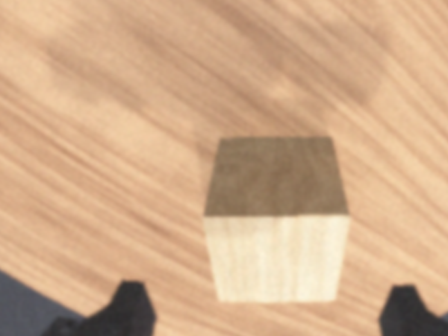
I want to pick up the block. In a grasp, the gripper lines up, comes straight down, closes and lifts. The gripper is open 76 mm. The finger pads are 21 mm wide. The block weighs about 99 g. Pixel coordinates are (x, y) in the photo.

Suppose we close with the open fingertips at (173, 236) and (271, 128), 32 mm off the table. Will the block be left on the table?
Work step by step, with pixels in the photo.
Way in: clear.
The fingers overlap it by 23 mm from their tips.
They meet a corner or a slope.
That's too steep for friction to hold.
Answer: Yes.
